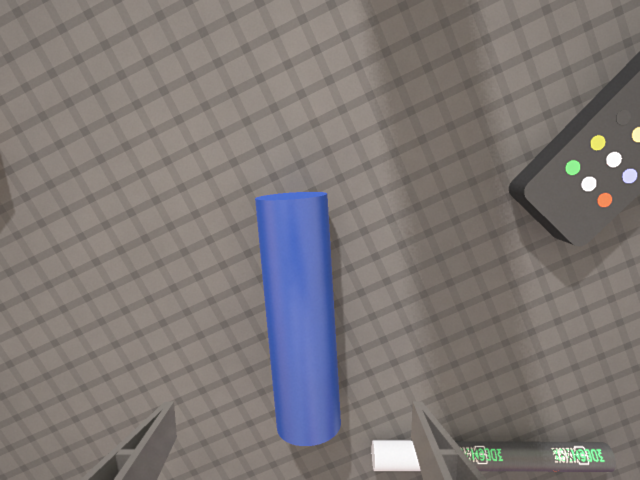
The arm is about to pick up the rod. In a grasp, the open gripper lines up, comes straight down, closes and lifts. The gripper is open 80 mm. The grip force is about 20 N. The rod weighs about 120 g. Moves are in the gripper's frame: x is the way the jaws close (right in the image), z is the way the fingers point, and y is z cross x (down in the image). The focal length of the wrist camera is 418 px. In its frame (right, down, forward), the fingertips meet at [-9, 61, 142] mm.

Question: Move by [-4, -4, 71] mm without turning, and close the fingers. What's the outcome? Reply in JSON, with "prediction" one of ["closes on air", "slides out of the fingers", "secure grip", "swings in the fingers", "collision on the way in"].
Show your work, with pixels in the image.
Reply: Open fingertips: [216, 323] and [375, 323]
Their height above the table: 31 mm
Way in: clear.
The fingers overlap it by 5 mm from their tips.
They meet a corner or a slope.
That's too steep for friction to hold.
Answer: {"prediction": "slides out of the fingers"}

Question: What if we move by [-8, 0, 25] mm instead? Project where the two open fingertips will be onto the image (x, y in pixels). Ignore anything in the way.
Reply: [177, 380] and [379, 379]

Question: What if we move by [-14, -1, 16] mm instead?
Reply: [153, 390] and [365, 390]
